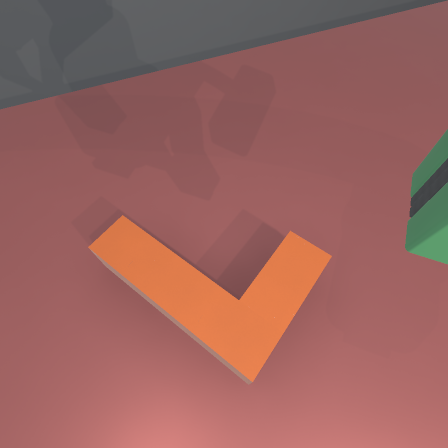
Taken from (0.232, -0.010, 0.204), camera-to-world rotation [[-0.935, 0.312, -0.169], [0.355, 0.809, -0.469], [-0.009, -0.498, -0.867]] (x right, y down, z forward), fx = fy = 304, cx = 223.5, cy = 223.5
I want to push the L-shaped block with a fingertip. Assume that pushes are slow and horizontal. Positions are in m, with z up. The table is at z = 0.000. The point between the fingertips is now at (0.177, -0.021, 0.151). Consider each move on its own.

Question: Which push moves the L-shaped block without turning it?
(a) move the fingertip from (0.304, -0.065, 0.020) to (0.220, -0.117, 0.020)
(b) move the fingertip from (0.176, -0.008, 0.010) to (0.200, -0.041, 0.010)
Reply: (b)
